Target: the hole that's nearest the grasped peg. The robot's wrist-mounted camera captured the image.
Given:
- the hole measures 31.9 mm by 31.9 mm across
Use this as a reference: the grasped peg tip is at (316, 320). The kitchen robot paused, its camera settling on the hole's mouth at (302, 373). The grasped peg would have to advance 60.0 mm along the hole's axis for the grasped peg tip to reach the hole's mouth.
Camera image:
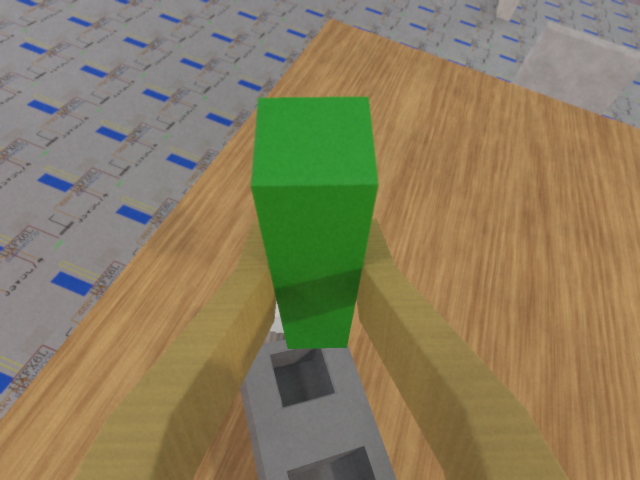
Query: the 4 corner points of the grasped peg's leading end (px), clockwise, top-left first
(291, 297), (341, 296), (344, 346), (290, 347)
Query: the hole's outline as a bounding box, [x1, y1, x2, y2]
[269, 342, 335, 406]
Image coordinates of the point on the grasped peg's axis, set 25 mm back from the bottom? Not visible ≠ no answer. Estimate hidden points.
(316, 301)
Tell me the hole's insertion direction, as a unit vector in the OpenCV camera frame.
[-0.18, 0.59, 0.79]
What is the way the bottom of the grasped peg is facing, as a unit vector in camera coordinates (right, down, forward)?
[0.00, 0.51, 0.86]
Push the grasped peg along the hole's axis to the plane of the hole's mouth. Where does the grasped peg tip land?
(299, 365)
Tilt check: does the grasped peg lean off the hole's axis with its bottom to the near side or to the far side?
far side
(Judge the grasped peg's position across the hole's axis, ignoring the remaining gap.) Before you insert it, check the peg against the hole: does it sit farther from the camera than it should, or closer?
Farther
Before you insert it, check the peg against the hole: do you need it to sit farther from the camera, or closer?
Closer
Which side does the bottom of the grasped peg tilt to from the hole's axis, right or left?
right
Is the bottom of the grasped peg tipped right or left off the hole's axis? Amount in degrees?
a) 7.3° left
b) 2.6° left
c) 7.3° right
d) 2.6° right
c
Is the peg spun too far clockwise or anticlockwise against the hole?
clockwise
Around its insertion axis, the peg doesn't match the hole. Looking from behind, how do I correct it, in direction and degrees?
Counter-clockwise by 16.0°
